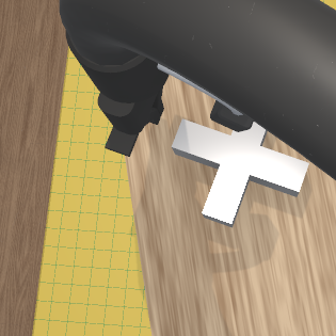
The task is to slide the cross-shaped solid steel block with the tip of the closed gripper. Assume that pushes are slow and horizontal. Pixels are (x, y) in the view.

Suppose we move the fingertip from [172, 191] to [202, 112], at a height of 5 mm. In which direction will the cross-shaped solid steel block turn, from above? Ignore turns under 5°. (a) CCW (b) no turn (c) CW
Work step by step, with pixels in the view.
In the view, it goes mostly up.
The center of mass is at [240, 158].
The push's line passes left of the center of mass.
Pushing up, left of the center of mass, turns it clockwise.
Answer: c
